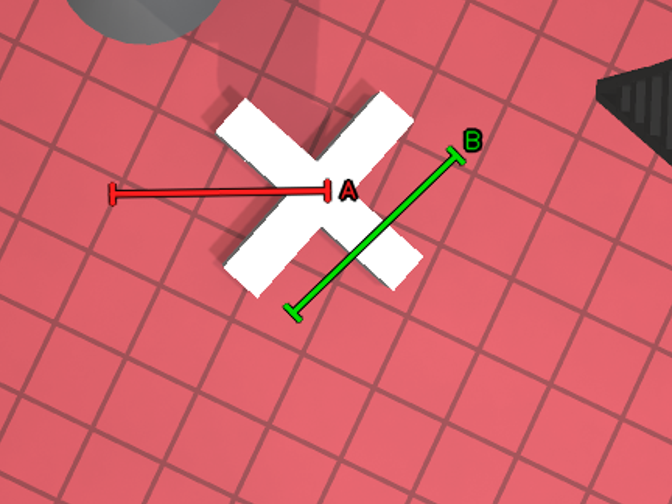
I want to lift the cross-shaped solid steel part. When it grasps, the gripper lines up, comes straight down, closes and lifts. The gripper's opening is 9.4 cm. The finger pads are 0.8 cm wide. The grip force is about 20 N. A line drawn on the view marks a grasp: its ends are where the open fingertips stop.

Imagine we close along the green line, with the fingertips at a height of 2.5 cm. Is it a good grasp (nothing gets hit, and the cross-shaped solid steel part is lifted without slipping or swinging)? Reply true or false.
false
